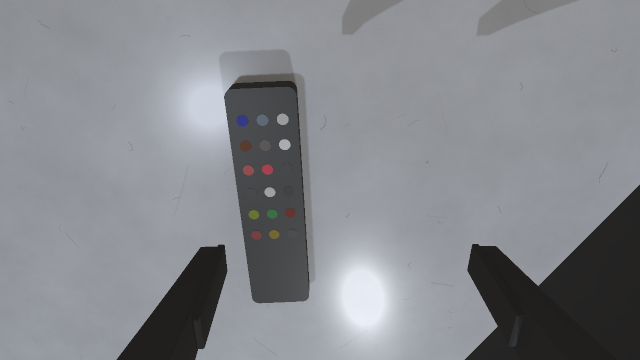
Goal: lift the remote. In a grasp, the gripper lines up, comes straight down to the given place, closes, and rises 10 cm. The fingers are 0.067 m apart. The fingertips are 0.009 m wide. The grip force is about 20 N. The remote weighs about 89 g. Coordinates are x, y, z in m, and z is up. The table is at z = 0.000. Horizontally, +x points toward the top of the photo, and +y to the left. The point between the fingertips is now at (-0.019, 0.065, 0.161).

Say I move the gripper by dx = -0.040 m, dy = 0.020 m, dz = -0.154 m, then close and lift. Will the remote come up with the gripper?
No.

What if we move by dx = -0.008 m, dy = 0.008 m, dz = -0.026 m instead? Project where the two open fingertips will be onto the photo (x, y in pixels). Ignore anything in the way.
(219, 232) and (415, 231)

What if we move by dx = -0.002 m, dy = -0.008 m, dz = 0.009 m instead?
(250, 286) and (509, 285)

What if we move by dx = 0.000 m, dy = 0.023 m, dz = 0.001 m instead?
(139, 261) and (387, 260)

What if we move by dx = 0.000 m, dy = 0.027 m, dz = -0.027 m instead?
(161, 211) and (362, 211)

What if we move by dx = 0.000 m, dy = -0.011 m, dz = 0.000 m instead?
(265, 257) and (507, 256)

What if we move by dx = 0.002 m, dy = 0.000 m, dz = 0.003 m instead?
(223, 258) and (473, 257)
